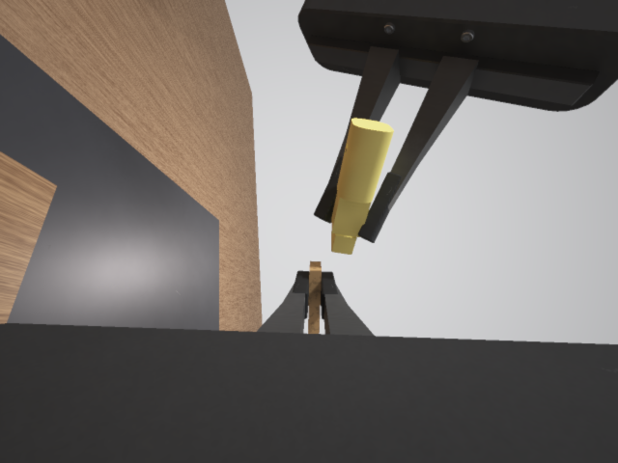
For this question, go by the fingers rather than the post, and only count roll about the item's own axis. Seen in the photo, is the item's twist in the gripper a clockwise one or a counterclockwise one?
It's a counterclockwise twist.
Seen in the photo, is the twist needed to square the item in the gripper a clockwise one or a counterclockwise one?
It's a clockwise twist.
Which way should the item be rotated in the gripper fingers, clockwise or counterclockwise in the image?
Clockwise
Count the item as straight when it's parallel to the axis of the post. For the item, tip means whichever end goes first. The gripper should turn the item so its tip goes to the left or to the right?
So the tip goes to the right.
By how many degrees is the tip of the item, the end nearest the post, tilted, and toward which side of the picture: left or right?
8° to the left
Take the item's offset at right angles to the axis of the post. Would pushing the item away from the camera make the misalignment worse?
Yes
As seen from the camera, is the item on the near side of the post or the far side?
far
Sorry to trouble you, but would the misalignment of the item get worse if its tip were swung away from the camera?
Yes
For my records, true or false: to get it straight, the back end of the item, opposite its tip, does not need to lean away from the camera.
False
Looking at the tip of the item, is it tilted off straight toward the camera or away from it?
Away
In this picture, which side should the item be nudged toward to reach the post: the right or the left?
It should be nudged toward the left.
